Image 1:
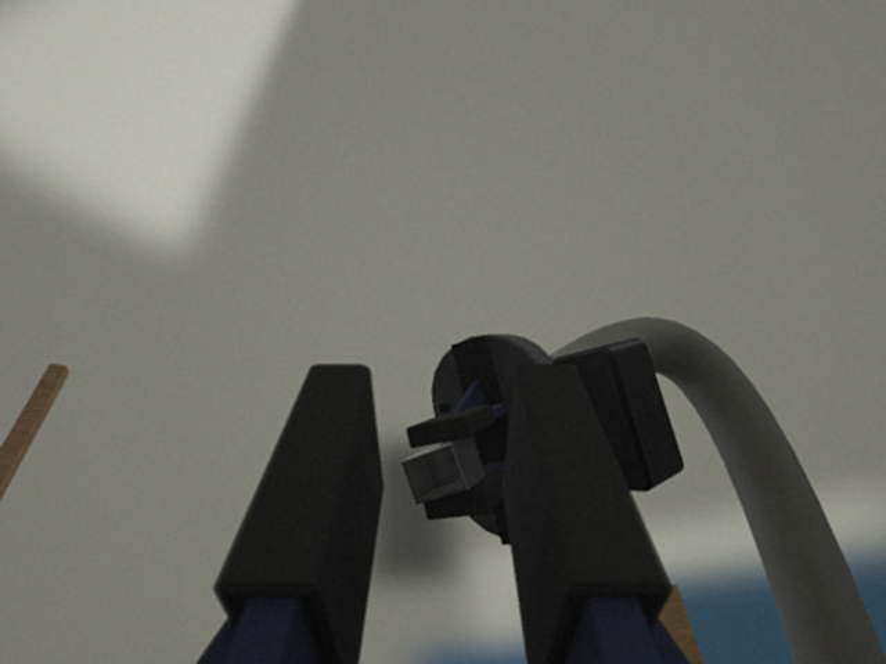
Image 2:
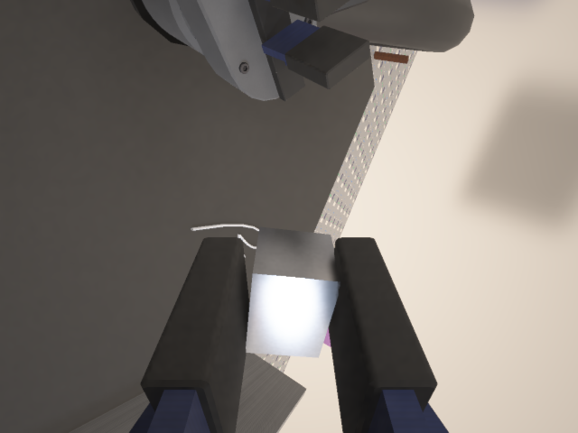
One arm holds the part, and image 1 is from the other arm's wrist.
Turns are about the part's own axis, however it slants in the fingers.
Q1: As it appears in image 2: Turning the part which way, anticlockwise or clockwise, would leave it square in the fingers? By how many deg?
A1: Anticlockwise, 8°
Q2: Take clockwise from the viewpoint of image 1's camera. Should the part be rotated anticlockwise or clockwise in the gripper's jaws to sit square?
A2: Clockwise
